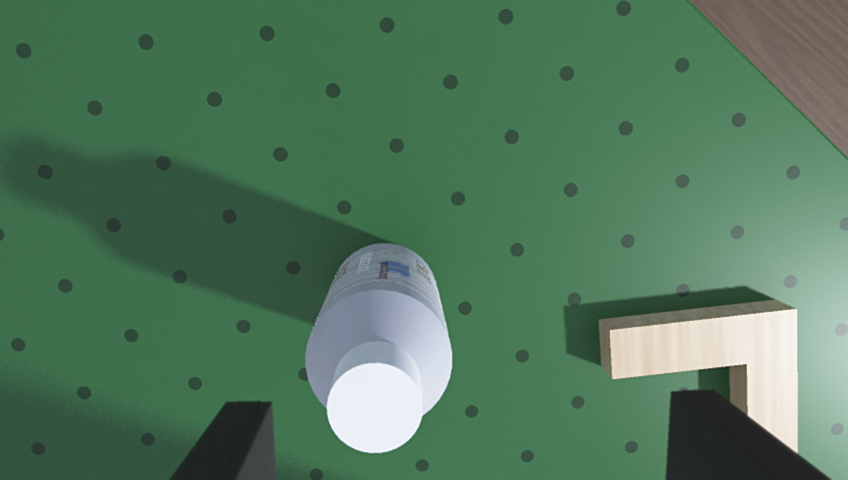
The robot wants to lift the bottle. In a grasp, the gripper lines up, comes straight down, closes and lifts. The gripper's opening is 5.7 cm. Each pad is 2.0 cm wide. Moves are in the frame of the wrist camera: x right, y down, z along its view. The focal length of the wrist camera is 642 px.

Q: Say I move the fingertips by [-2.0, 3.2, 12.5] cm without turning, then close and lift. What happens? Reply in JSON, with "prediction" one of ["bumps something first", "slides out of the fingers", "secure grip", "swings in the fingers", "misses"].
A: {"prediction": "slides out of the fingers"}

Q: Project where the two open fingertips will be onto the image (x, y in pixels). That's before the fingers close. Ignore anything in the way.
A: [301, 431] and [469, 426]

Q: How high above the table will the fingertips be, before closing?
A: 10.3 cm

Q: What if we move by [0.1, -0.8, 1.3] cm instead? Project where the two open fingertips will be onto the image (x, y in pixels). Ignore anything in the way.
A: [301, 391] and [643, 383]
